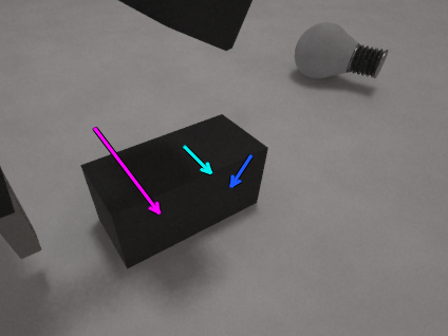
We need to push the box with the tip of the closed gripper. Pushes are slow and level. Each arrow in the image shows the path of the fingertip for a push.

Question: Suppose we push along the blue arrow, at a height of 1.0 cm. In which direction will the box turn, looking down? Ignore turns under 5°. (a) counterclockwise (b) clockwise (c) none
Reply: b
